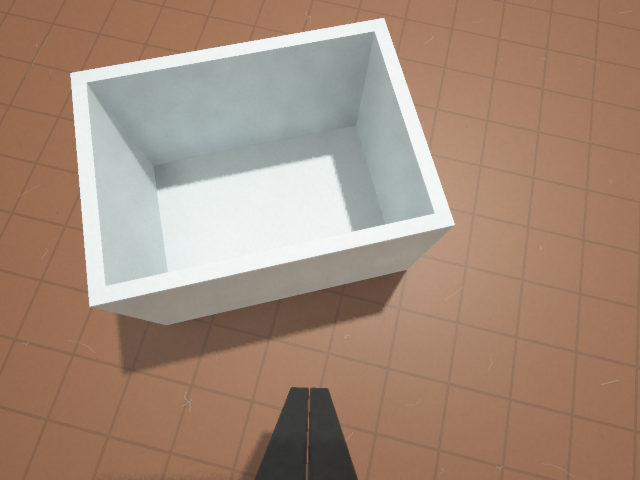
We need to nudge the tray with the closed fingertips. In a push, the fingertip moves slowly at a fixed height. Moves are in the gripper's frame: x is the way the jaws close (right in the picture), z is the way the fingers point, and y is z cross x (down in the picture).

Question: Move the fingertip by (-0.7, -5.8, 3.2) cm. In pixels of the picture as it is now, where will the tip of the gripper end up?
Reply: (291, 145)

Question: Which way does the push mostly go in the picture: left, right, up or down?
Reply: up

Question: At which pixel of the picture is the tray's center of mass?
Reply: (266, 192)

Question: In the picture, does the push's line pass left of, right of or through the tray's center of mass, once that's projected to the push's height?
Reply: Right of it

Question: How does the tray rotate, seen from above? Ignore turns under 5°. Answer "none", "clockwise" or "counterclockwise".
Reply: counterclockwise

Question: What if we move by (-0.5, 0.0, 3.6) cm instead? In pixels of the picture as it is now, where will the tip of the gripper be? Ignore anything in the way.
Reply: (295, 333)

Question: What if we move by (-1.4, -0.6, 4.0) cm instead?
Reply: (268, 308)

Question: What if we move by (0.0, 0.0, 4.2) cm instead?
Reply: (311, 325)

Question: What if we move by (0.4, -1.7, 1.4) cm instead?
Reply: (326, 311)

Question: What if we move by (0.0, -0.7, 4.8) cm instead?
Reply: (312, 299)

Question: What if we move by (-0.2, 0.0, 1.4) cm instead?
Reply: (301, 369)
